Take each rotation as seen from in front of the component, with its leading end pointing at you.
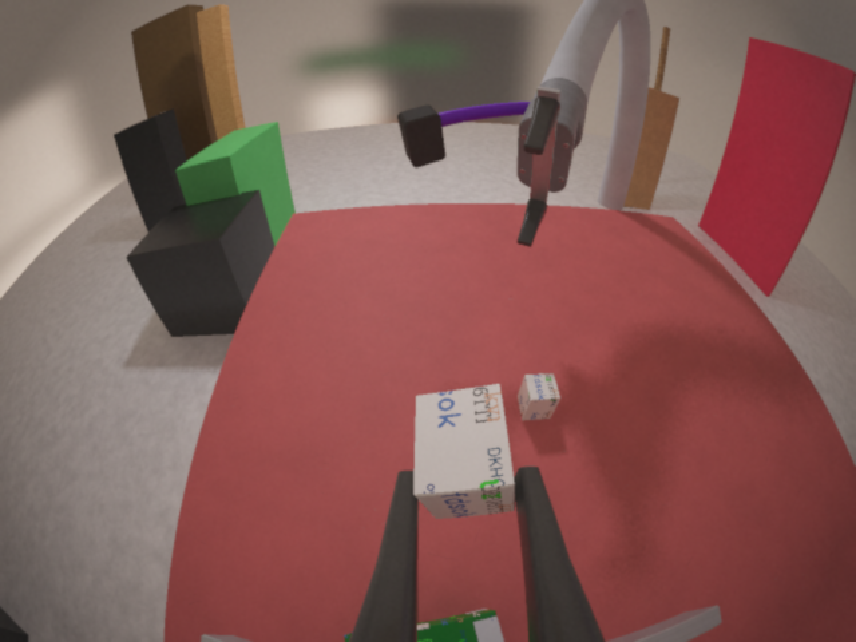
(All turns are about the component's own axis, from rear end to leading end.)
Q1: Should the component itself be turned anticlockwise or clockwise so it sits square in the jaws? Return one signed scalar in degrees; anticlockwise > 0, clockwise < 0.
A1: 13
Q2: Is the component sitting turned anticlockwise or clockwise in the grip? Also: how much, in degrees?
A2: clockwise, 13°
